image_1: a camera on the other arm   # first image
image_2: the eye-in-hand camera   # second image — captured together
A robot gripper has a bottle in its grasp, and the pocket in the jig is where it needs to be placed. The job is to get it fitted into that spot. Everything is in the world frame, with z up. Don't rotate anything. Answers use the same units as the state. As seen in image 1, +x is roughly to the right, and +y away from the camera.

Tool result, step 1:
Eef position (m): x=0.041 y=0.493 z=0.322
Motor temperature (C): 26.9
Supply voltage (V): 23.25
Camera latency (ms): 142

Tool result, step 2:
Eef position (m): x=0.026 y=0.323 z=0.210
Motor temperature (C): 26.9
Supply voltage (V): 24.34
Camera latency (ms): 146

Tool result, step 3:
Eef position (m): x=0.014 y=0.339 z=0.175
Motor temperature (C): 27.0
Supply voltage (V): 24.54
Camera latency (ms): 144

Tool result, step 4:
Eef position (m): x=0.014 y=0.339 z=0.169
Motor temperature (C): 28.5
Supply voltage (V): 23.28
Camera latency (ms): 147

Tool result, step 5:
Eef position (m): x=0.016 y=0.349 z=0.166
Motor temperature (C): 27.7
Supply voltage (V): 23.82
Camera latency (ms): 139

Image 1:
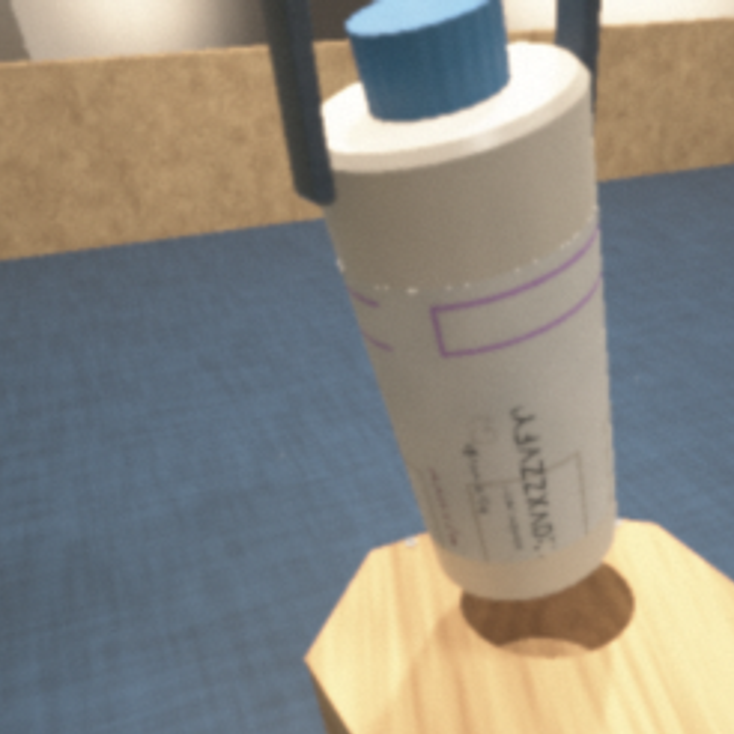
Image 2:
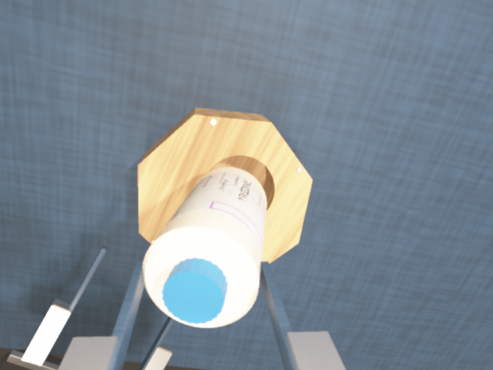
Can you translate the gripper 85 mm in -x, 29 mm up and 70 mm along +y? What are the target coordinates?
x=-0.069 y=0.419 z=0.195

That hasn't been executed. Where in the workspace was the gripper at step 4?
x=0.014 y=0.339 z=0.169
